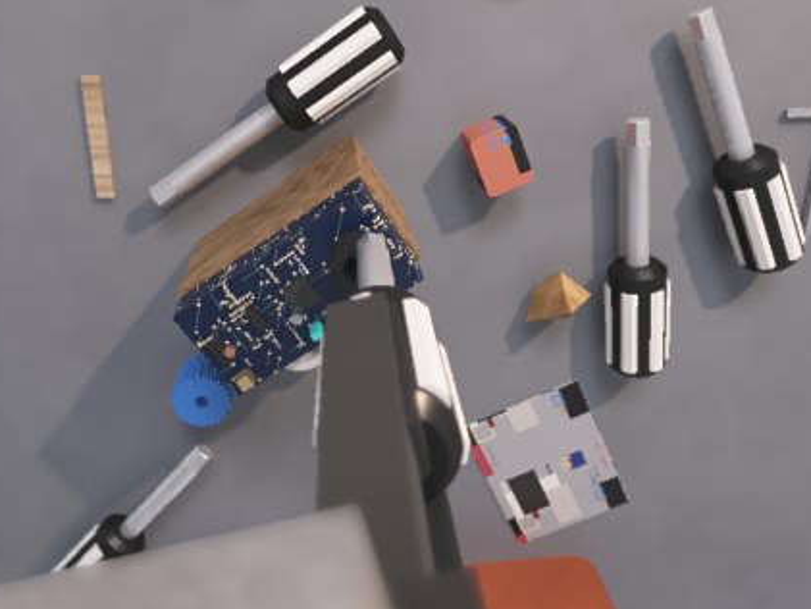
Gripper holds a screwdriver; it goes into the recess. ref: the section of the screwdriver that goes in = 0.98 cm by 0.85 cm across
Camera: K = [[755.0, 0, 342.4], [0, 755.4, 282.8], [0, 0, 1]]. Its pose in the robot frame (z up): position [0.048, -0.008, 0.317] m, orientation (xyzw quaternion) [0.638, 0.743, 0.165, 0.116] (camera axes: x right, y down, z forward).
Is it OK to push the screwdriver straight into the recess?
Not yet. Tilt the screwdriver's back end 2.0° right and 2.6° away from the camera, pivoting on its tip. Twist it 19.4° counterclockwise, as seen from its back end. Shift the screwdriver 5.7 mm left and 7.3 mm away from the camera. Then slide it straight in.
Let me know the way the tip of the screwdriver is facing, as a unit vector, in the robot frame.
[0.03, 0.05, -1.00]
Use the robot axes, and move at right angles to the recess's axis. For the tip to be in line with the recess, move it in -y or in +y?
-y
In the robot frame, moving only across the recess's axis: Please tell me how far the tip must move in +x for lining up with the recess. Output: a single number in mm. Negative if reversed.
8.7
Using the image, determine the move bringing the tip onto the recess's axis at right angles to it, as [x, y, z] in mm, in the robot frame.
[8.7, -3.0, 0.0]
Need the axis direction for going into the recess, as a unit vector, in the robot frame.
[0.00, 0.00, -1.00]
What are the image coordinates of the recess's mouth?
x=357, y=269
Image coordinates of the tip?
x=372, y=245
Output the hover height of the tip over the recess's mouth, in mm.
0.4
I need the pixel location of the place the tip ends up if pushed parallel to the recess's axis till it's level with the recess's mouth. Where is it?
x=371, y=245
